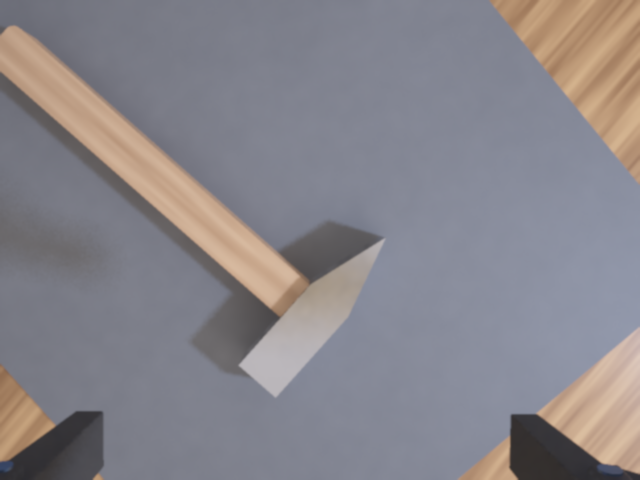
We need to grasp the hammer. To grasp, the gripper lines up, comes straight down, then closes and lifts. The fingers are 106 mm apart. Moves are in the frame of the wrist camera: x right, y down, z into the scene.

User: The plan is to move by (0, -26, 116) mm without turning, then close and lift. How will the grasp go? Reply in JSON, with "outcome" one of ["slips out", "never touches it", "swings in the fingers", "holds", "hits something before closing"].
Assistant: {"outcome": "holds"}
